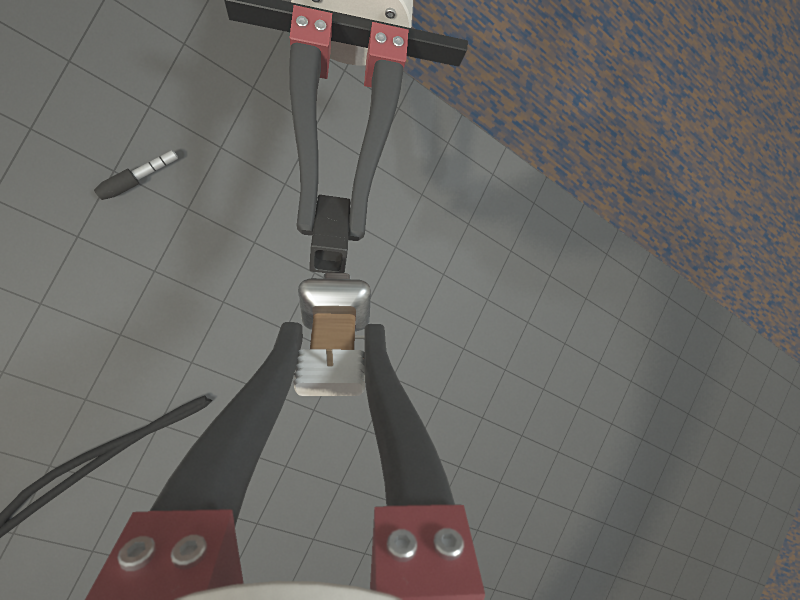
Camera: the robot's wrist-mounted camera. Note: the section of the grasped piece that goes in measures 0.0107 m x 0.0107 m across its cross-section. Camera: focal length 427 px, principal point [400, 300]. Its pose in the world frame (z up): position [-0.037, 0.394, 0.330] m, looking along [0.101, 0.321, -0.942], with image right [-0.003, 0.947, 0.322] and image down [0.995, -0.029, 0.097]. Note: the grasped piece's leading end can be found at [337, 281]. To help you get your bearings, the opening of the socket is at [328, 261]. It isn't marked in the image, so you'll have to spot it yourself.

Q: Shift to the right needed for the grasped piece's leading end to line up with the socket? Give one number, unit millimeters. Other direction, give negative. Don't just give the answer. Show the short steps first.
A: Leading end at [337, 281], socket at [328, 261]
Gap along the axis ≈ 10.8 mm
Pushed straight in, it lands at [338, 263]
Its miss has a component of 10.7 px to the right
Scale that way ≈ 2.39 px/mm
Offset = 10.7 / 2.39 = 4.5 mm
Answer: -4.5
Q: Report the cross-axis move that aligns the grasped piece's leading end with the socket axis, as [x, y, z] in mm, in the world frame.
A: [-0.9, -4.4, -0.3]
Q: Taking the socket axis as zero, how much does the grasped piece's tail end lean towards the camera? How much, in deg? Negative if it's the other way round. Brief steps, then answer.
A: If it were straight, the grasped piece would be seen about 46° from end-on
It's seen about 46° from end-on
Its tail end leans 46 - 46 = 0°
Answer: 0
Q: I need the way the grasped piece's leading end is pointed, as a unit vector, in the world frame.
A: [-0.67, 0.19, -0.71]
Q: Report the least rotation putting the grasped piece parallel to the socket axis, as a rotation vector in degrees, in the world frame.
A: [0, 0, 0]
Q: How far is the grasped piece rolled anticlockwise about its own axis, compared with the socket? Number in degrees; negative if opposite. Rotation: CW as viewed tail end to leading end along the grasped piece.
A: +6
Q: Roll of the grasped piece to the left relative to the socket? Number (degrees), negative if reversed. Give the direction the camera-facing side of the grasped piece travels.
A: +6
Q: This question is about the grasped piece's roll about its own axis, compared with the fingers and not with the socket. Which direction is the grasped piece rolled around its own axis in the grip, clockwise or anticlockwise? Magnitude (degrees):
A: 0 deg
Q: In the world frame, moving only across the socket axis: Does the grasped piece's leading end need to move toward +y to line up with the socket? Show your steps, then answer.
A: Move to the right ≈ -4.5 mm, along [0.10, 0.98, 0.17]
Move further from the camera ≈ -0.7 mm, along [0.73, 0.05, -0.68]
y: -4.5 × 0.98 + -0.7 × 0.05 = -4.4 mm
Answer: no
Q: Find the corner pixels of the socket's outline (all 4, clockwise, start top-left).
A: [315, 249], [342, 253], [340, 272], [313, 269]
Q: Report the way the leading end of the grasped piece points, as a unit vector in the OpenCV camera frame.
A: [-0.05, -0.75, 0.67]
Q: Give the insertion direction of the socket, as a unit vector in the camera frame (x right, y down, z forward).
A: [-0.05, -0.75, 0.67]
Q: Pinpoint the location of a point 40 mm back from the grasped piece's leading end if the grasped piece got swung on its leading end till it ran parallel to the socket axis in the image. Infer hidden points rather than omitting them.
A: [331, 364]
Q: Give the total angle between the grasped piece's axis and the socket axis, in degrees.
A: 0 deg
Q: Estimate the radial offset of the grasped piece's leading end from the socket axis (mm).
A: 4.5 mm
